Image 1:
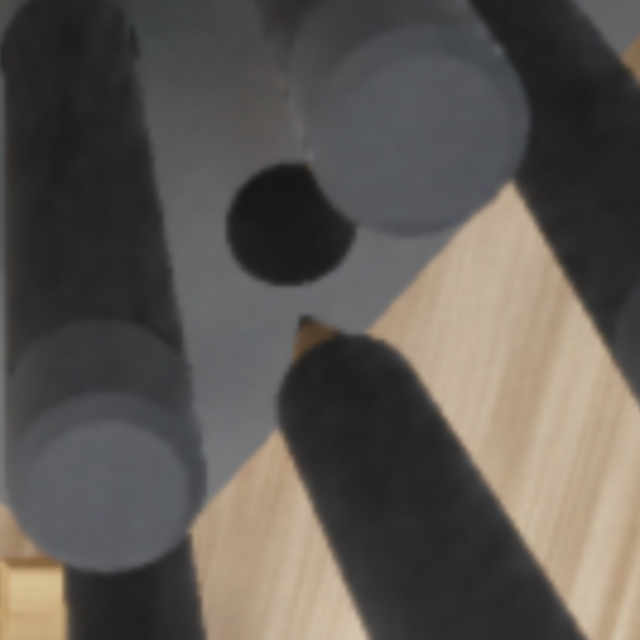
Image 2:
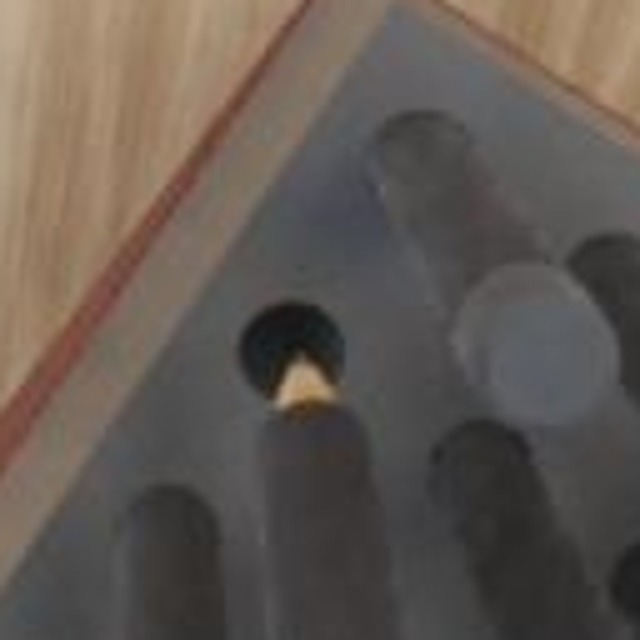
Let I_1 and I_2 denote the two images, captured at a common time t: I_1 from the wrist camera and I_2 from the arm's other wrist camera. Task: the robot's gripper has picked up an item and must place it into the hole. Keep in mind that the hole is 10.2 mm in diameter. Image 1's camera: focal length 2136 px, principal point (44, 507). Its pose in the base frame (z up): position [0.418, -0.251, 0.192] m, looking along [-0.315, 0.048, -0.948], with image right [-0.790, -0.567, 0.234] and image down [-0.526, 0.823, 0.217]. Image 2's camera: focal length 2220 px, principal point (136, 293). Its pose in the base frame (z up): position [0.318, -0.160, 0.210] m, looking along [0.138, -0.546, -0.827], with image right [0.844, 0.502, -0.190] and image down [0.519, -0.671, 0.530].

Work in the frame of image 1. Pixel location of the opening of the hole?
(291, 225)

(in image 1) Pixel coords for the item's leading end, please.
(305, 321)

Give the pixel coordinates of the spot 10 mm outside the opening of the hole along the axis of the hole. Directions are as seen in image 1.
(307, 277)

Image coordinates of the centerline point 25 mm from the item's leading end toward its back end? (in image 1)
(367, 440)

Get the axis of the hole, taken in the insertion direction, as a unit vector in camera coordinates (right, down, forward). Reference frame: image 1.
[-0.02, -0.49, 0.87]

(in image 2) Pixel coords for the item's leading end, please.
(300, 358)

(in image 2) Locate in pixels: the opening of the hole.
(291, 352)

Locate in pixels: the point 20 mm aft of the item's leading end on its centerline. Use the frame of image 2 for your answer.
(313, 459)

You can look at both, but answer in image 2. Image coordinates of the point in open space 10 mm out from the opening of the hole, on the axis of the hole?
(299, 384)

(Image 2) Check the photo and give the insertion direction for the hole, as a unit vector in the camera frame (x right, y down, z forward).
[0.00, -0.26, 0.97]

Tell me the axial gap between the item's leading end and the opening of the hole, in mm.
11.4

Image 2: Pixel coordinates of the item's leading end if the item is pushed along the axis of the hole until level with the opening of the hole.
(291, 324)

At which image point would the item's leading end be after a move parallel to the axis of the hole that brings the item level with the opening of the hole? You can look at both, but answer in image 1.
(287, 259)

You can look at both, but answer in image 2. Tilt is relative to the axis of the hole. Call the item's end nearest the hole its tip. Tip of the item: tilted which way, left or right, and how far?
3° to the right

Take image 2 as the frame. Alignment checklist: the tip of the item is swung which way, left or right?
right

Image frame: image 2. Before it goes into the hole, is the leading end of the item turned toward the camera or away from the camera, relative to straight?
toward

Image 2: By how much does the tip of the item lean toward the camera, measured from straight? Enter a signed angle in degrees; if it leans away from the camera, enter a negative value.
7°

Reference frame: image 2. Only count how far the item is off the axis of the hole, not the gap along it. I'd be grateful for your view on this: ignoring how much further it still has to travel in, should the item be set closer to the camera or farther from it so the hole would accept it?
farther
